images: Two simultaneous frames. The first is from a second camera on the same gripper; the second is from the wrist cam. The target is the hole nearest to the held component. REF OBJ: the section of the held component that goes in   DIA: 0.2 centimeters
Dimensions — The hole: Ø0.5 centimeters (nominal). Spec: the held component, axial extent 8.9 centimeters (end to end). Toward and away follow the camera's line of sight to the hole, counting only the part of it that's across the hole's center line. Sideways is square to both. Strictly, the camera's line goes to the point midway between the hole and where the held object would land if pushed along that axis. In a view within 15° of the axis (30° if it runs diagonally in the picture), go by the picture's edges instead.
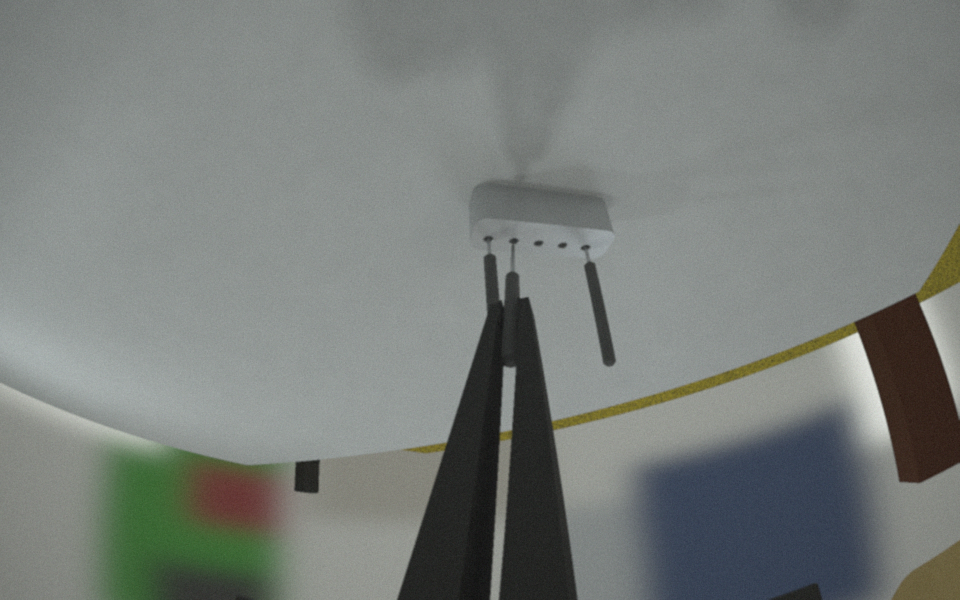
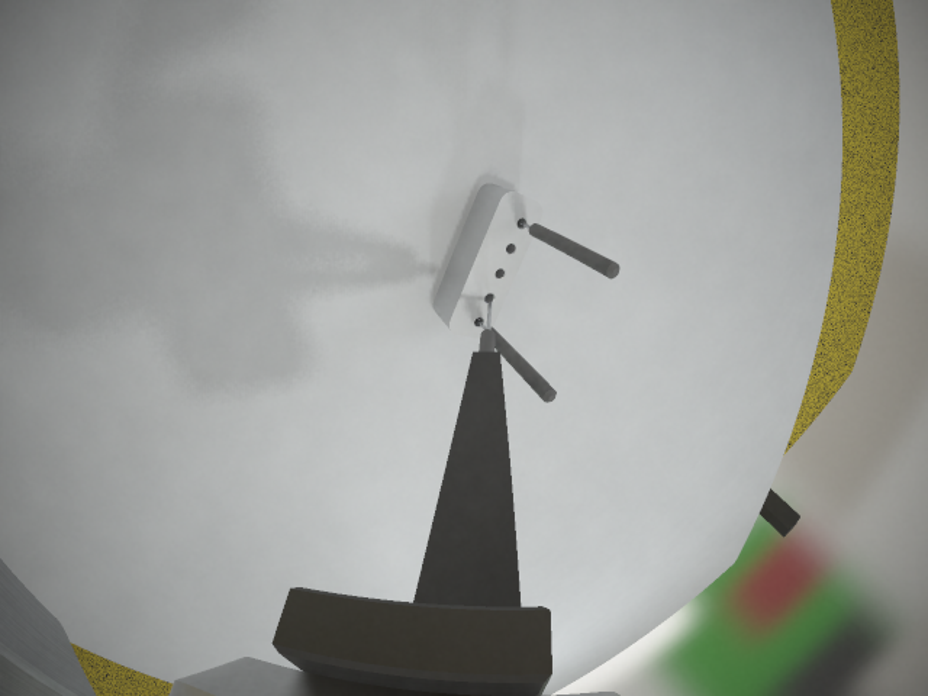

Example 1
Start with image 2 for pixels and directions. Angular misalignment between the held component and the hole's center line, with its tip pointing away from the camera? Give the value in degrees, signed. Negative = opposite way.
20
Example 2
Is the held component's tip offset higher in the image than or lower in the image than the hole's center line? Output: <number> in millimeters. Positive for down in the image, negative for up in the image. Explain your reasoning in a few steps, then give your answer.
Tip at (490, 301), hole at (489, 298)
Gap along the axis ≈ 1.7 mm
Pushed straight in, it lands at (489, 299)
Its miss has a component of 1.3 px down in the image
Scale that way ≈ 2.03 px/mm
Offset = 1.3 / 2.03 = 0.6 mm
Answer: 0.6
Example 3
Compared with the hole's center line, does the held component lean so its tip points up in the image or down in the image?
Up
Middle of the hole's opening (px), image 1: (514, 241)
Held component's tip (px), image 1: (513, 244)
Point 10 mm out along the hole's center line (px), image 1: (515, 257)
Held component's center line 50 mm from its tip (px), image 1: (512, 297)
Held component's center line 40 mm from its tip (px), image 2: (487, 343)
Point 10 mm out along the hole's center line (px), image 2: (498, 306)
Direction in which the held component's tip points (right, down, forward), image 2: [0.09, -0.52, 0.85]
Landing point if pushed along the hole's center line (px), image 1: (512, 241)
